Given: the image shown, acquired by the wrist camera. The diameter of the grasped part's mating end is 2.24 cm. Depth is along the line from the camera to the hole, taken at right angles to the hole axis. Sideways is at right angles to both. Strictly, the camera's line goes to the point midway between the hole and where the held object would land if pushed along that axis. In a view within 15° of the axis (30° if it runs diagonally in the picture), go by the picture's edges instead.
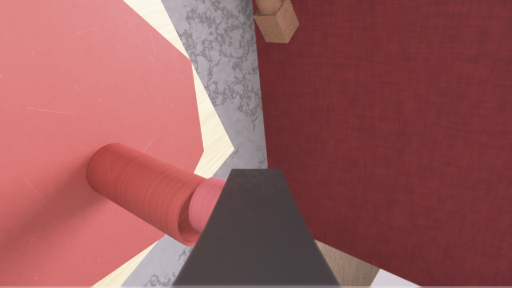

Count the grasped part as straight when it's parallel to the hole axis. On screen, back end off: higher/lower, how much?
Higher, 4.0°
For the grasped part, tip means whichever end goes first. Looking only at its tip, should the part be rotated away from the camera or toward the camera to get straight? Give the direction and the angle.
Away from the camera, 2.3°
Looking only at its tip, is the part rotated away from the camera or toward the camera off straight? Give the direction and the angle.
Toward the camera, 2.3°
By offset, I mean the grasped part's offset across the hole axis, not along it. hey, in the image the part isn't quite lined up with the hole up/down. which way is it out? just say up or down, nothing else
up
